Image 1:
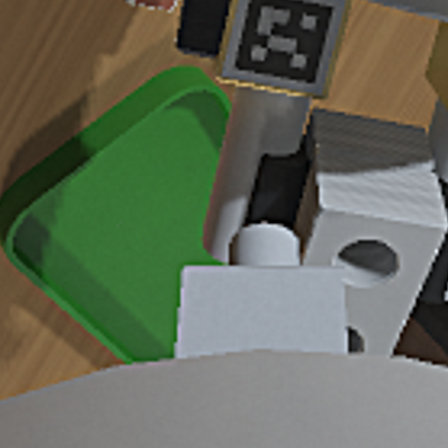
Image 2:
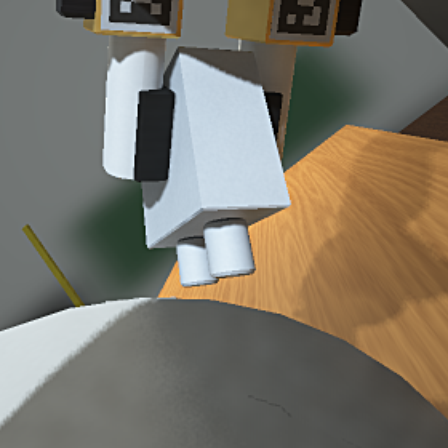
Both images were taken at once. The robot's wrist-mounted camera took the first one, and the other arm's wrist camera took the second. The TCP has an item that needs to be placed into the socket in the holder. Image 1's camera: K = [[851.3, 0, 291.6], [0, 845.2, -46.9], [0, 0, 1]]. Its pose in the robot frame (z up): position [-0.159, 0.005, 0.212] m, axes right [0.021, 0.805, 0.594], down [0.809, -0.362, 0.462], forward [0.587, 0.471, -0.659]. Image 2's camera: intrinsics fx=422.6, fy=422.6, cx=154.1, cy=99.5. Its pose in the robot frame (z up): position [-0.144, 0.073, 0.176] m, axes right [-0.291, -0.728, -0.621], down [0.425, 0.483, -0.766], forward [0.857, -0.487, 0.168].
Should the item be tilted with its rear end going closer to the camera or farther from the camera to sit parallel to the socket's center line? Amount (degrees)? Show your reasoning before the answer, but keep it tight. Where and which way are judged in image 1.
If it were straight, the item would be seen about 49° from end-on
It's seen about 59° from end-on
Its rear end leans 59 - 49 = 10° farther from the camera, so its tip points closer to the camera
Answer: closer, 10°
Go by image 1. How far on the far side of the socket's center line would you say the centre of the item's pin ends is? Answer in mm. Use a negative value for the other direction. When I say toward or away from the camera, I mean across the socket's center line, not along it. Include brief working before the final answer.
Image 1: tip at (264, 278), socket at (349, 306)
Image 2: tip at (215, 280), socket at (141, 312)
Let g be the gap along the axis, d the offset away from image 1's camera, and s the offset to the right in image 1
s ≈ -11.8 mm
In image 1 it looks -4.4 mm out along the axis: 0.77 g + 0.64 d + 0.04 s = -4.4
In image 2 it looks 4.9 mm out along the axis: 0.99 g + 0.16 d - 0.05 s = 4.9
Solving: g = 6.6 mm, d = -14.1 mm
Answer: -14.1
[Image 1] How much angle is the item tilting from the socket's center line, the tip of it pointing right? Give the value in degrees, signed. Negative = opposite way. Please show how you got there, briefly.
Tip at (264, 278)
10 mm back along its center line: (263, 351)
If it were straight, that would be at (263, 342)
The difference has a component of 1.1 px left
At about 8.02 px/mm, that's 1.1 / 8.02 = 0.1 mm
Its rear end leans asin(0.1 / 10) = 1° that way, so its tip points right
Answer: 1
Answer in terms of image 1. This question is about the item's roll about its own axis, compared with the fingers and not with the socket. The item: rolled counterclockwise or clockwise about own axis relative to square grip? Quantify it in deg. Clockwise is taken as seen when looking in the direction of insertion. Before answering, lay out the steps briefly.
Across its tip, its midline runs from (232, 278) to (295, 278)
Square in the fingers, that would run from (232, 278) to (295, 278)
So it's rolled about 0°
Answer: 0°
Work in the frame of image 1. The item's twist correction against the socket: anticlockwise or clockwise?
The twist correction is clockwise.
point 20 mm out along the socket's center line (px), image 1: (362, 434)
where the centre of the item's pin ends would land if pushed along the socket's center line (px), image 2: (218, 317)
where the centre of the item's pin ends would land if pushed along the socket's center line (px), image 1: (264, 239)
